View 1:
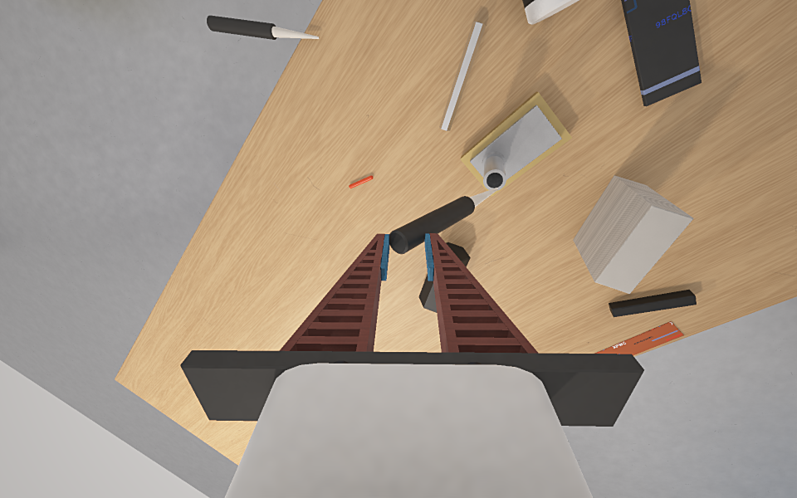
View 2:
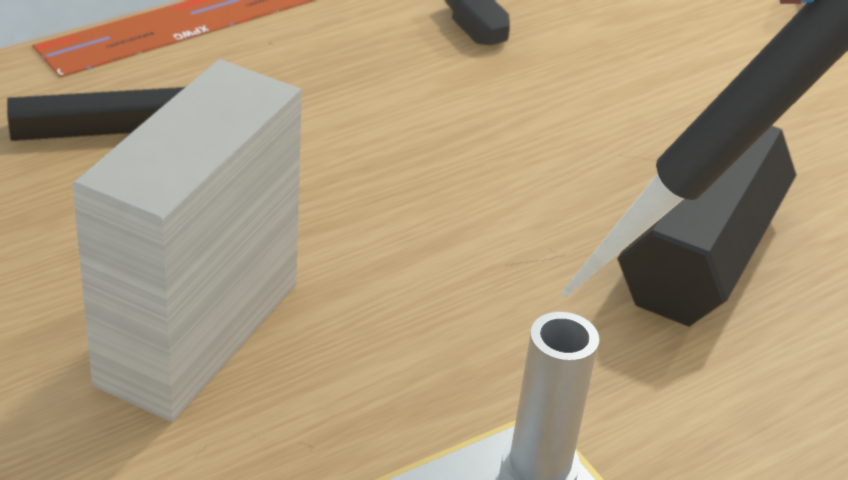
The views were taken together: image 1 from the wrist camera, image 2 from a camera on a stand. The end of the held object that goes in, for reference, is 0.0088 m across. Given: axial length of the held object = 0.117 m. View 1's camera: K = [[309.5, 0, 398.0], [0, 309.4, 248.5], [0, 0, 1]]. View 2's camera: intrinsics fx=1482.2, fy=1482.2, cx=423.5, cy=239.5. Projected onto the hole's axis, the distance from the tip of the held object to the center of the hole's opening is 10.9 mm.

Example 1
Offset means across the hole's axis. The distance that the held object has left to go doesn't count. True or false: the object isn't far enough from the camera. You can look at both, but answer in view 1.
False
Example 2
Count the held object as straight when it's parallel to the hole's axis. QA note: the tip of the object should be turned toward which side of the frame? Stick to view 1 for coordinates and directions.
Left
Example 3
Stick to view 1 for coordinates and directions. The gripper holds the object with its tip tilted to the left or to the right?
The tip is tilted to the right.
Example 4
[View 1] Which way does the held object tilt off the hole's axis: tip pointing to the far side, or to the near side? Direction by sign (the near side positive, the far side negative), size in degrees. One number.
-6
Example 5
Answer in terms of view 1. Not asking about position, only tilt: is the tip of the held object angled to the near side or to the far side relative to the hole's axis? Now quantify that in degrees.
6° to the far side
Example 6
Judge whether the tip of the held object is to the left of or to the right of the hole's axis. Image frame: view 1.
Right
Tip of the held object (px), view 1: (497, 188)
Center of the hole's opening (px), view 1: (494, 180)
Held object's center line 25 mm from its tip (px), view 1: (481, 197)
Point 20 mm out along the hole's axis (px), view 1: (495, 188)
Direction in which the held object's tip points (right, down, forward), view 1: [0.65, -0.37, 0.67]
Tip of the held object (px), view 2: (564, 294)
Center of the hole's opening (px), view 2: (564, 335)
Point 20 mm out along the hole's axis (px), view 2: (576, 276)
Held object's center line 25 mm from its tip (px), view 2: (622, 235)
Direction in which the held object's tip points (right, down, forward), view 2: [-0.49, 0.59, 0.64]
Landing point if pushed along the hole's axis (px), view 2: (558, 325)
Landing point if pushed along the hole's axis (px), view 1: (496, 184)
